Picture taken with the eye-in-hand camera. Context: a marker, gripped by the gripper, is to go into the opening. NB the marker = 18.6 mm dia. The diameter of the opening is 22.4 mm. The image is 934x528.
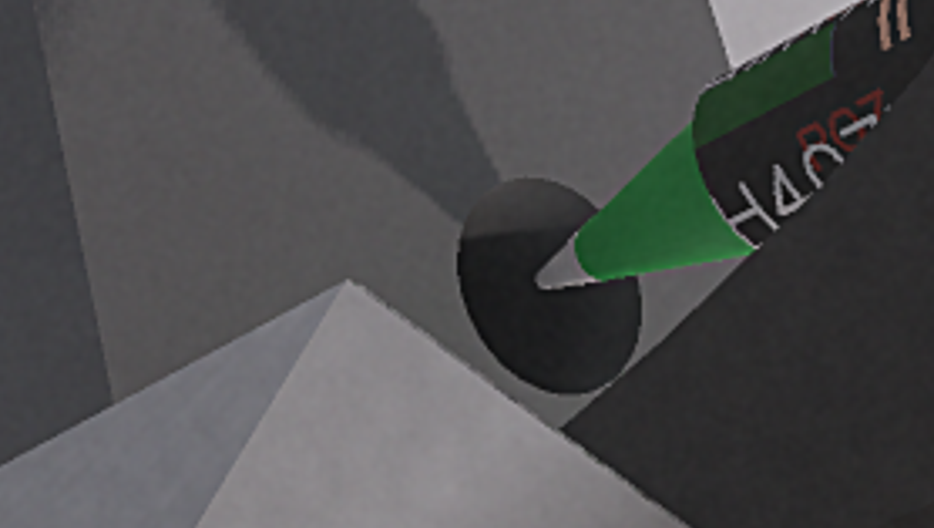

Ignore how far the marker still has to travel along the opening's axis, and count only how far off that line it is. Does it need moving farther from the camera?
Yes.

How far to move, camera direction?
1.3 mm away from the camera.

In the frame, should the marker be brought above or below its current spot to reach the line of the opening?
Below
